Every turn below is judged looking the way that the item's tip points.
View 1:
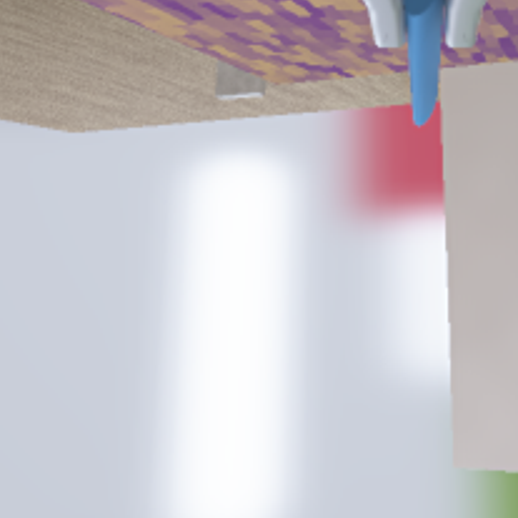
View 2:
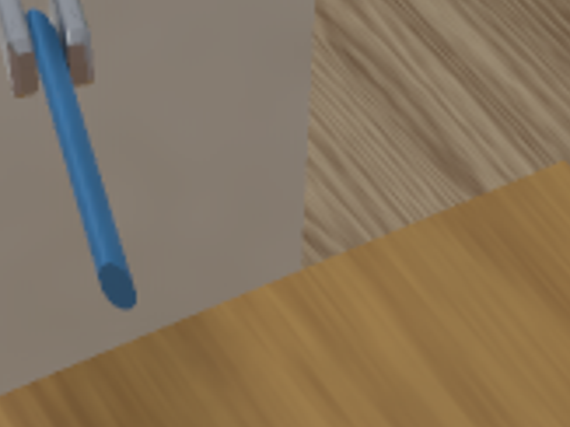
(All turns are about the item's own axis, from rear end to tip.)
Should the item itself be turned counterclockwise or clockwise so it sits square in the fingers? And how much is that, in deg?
17° counterclockwise

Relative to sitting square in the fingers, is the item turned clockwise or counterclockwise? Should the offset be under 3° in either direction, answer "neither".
clockwise
